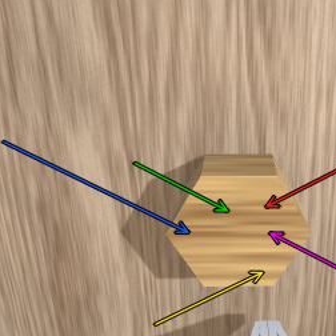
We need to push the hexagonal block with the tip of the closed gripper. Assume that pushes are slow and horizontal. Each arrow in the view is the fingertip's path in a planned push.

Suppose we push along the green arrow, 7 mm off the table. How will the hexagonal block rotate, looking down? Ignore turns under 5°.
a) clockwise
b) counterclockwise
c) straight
c
